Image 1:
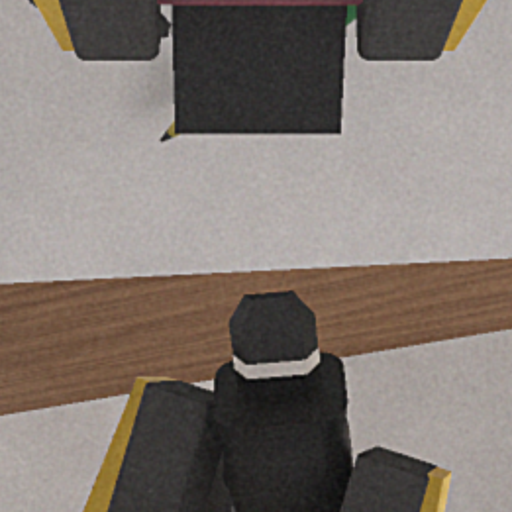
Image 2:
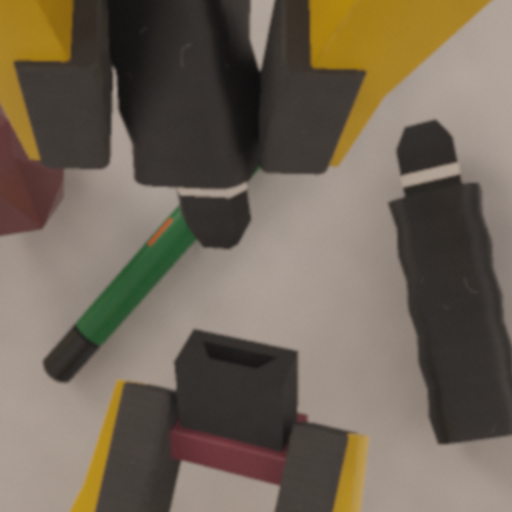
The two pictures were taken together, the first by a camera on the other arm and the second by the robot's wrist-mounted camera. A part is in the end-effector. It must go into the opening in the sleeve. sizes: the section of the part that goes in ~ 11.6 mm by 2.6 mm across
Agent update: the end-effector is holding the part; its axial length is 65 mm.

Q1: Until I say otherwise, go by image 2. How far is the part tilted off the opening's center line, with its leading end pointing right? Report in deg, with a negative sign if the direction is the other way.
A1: 6
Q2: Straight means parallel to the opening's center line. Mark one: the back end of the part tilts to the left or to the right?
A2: left
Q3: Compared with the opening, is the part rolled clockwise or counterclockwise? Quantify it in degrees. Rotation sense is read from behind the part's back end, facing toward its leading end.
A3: counterclockwise, 1°
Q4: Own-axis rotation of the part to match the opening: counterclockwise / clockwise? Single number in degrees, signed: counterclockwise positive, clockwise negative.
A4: -1
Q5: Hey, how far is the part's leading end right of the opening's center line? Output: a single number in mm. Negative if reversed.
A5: -2.2
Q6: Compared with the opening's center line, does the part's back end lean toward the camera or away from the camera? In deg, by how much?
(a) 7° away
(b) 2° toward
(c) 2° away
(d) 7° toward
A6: c
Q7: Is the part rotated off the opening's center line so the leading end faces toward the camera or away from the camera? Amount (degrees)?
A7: toward, 2°
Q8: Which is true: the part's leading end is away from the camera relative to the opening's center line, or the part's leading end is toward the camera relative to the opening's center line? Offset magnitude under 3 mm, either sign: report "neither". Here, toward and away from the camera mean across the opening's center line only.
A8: neither
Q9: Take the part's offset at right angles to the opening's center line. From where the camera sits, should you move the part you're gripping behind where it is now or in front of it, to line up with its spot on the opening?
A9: Behind
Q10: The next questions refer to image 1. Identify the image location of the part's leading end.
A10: (268, 295)
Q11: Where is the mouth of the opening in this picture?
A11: (257, 118)
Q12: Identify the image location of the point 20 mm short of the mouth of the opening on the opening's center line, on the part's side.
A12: (256, 259)
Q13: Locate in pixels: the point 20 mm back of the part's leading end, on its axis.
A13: (282, 416)
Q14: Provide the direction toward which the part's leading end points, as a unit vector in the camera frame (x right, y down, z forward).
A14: [-0.11, -0.86, -0.50]
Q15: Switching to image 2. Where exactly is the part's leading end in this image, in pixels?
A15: (217, 246)
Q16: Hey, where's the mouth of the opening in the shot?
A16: (236, 356)
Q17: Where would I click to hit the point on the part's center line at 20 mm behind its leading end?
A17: (196, 130)
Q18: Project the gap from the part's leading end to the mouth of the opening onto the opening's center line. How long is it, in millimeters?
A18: 24.3 mm
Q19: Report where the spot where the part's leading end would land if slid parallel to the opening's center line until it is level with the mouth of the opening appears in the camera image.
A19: (223, 361)
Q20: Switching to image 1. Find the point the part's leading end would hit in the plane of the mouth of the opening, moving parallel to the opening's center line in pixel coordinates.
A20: (270, 124)
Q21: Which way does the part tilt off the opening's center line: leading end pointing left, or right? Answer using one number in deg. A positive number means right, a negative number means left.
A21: -7
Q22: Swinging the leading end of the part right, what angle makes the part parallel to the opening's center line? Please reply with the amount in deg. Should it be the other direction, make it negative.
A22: 7
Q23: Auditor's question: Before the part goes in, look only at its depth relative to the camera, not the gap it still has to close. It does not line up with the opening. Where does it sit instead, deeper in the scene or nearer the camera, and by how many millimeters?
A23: Nearer the camera, 1.9 mm
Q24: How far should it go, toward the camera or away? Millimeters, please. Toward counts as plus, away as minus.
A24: -1.9 mm
